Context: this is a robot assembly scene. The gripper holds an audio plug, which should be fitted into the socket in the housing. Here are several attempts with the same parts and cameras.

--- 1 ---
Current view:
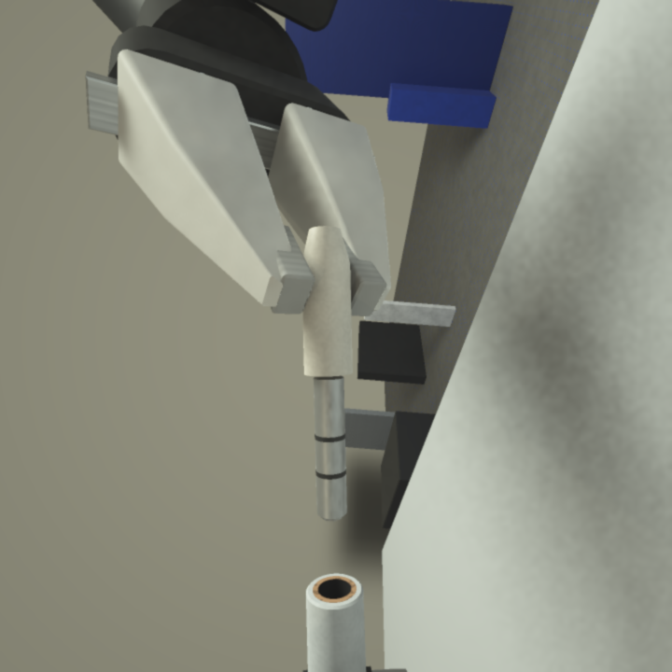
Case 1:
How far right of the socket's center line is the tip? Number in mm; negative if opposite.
-0.1
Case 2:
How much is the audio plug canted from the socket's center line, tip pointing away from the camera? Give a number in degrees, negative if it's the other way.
5
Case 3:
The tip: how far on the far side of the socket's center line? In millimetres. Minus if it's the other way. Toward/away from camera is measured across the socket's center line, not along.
0.1
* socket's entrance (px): [334, 588]
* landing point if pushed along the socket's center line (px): [334, 588]
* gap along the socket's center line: 14.6 mm

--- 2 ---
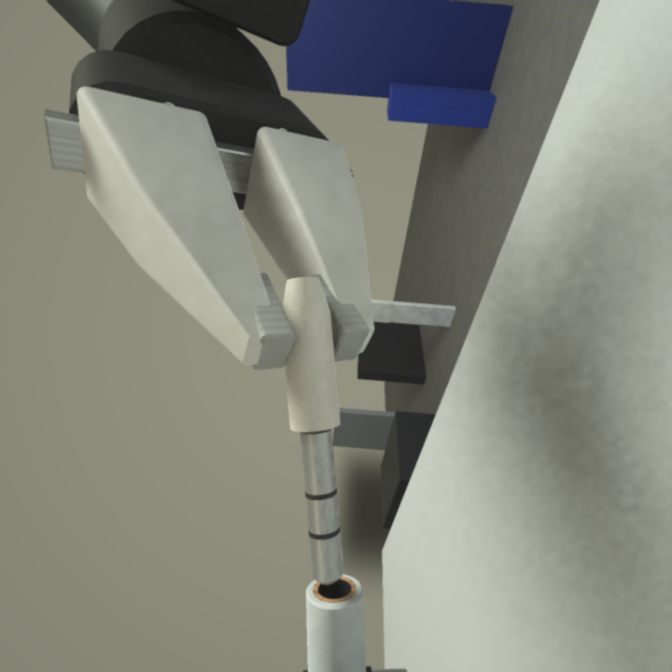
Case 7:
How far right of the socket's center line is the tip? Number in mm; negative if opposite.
-1.2
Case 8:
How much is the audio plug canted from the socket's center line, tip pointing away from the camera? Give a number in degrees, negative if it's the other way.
2
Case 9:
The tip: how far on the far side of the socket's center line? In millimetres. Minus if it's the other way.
-3.4
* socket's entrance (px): [334, 588]
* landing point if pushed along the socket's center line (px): [328, 599]
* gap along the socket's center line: 4.2 mm
